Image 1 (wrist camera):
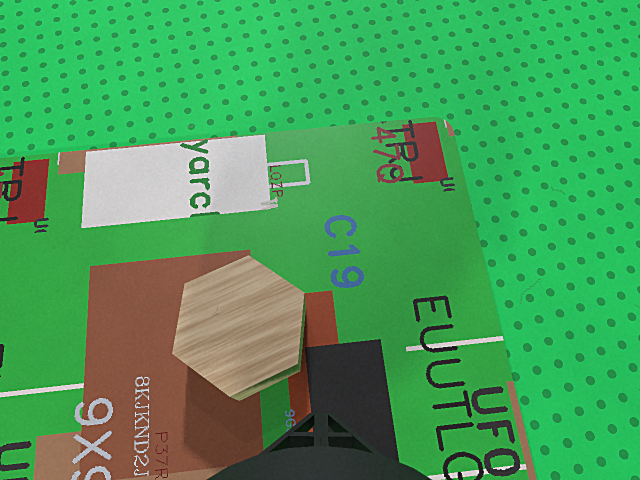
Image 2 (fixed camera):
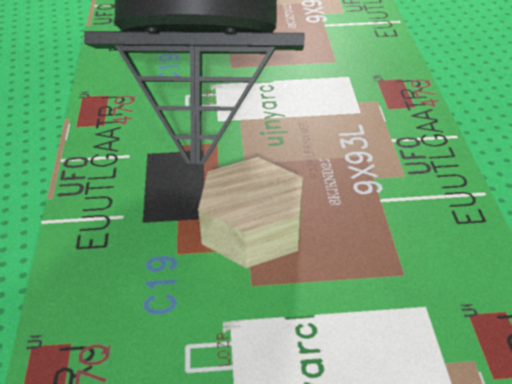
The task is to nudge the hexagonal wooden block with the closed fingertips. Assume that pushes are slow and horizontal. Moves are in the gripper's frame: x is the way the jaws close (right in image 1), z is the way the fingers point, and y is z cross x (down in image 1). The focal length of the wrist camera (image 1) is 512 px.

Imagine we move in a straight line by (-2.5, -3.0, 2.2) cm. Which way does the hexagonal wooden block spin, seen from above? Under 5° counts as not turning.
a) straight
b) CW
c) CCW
c

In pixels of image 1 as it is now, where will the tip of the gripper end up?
(253, 309)

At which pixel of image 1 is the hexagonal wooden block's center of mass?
(243, 328)

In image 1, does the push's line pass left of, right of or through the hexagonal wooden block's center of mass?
Right of it
